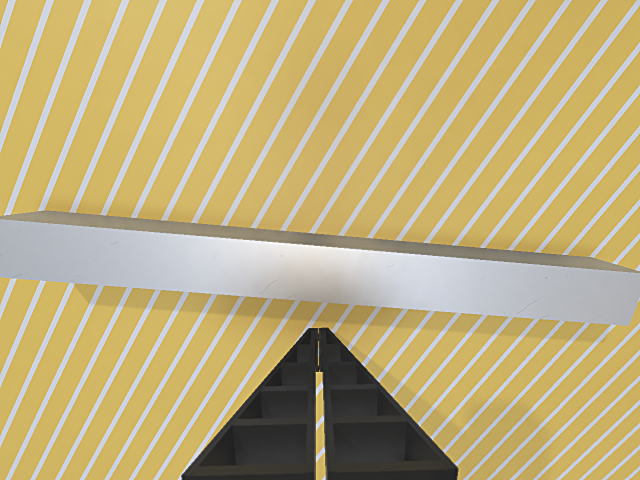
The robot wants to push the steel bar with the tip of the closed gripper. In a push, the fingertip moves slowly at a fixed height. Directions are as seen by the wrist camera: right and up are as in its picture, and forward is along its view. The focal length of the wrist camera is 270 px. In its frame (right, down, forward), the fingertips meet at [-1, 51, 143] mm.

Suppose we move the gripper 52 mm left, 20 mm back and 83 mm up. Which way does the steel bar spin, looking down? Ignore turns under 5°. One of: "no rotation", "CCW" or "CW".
CW

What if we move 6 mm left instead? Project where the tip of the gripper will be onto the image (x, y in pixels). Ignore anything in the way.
[307, 336]
